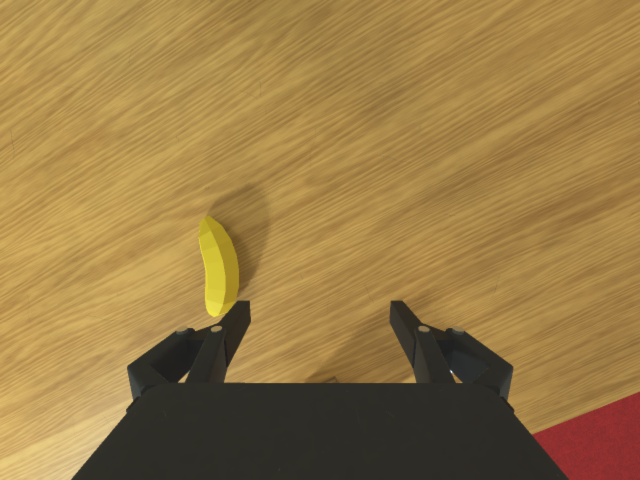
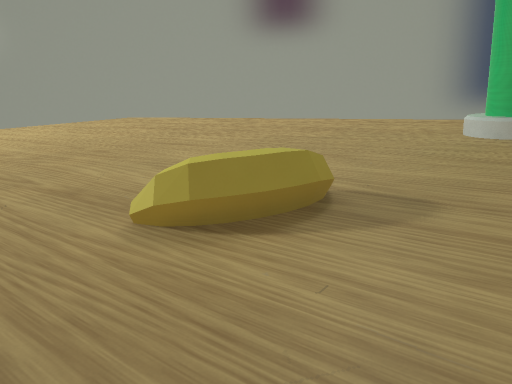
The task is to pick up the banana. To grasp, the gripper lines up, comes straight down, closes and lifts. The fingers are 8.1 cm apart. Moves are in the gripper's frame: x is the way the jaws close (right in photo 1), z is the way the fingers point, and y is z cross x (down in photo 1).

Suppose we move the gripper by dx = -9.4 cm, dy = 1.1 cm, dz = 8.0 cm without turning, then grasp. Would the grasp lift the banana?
No
